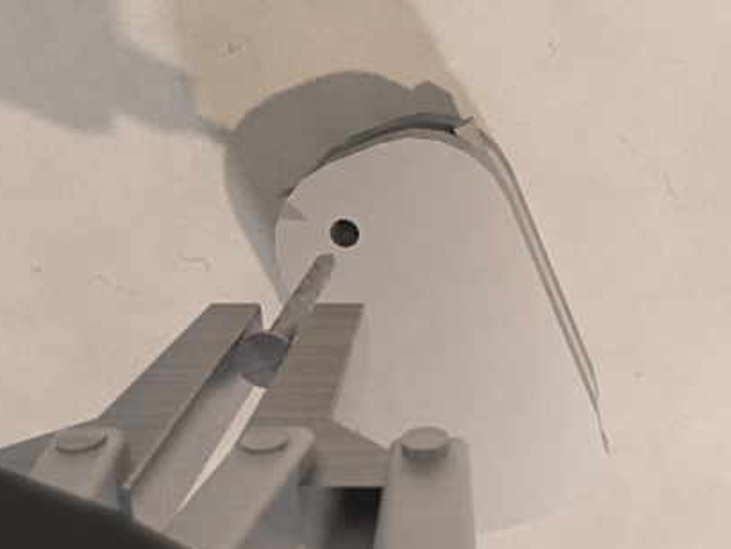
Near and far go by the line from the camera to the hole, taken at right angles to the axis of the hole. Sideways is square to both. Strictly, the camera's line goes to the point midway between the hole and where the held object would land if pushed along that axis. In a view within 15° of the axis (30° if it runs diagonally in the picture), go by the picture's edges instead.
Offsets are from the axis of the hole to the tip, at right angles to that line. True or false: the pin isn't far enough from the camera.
False
